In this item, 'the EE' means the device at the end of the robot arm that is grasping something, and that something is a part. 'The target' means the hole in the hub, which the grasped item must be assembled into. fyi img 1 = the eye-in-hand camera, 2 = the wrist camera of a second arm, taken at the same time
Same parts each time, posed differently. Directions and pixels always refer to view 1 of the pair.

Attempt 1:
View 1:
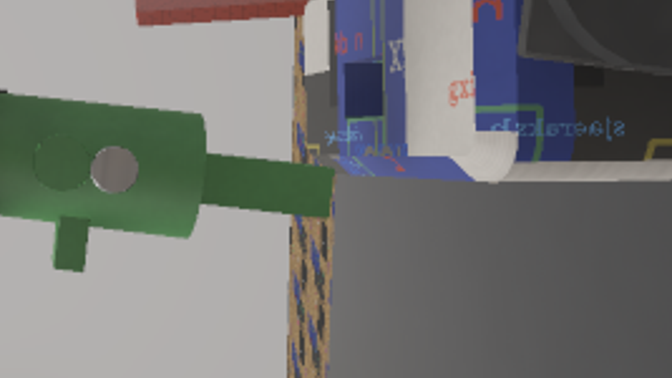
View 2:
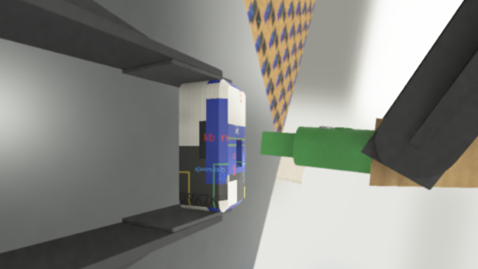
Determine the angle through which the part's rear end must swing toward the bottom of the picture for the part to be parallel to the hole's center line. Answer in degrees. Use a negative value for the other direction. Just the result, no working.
7

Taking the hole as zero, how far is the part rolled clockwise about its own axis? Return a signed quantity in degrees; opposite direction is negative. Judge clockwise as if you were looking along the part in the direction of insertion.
2

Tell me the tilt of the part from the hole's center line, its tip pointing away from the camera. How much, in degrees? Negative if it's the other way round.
-5

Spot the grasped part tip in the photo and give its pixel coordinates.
(320, 190)

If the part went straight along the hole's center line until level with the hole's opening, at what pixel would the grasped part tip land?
(380, 190)

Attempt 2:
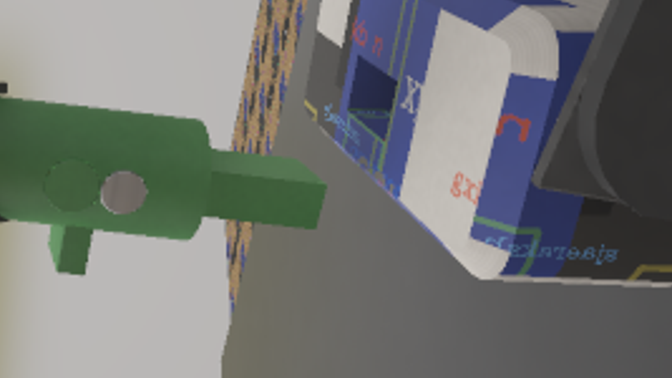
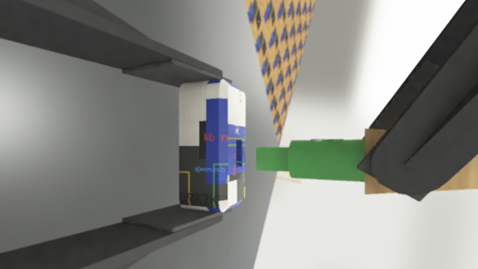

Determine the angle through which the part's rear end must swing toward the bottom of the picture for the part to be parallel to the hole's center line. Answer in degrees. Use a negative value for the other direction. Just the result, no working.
5

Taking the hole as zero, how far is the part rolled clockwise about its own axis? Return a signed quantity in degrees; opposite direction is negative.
-4

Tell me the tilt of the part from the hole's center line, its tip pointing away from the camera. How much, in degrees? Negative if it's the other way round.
2

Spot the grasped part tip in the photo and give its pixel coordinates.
(307, 193)

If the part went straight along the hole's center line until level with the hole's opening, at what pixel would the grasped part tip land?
(342, 194)
